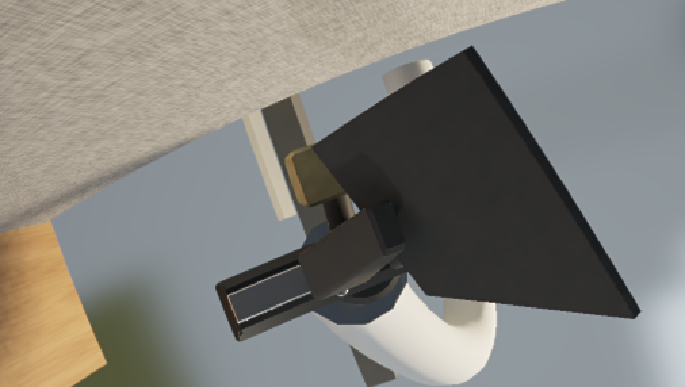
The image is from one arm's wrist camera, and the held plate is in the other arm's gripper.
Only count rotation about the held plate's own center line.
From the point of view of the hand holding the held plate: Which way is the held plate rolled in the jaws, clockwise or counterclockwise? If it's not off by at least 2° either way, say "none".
clockwise
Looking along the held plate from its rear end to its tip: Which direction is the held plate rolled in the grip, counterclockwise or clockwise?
clockwise
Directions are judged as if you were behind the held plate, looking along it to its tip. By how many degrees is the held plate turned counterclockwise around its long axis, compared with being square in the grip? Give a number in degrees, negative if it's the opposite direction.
-19
